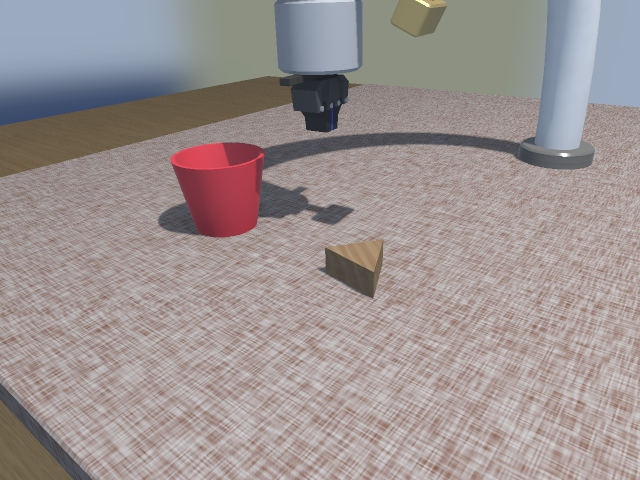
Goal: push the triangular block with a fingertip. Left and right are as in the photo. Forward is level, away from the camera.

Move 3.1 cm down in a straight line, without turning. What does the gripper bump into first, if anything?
Nothing
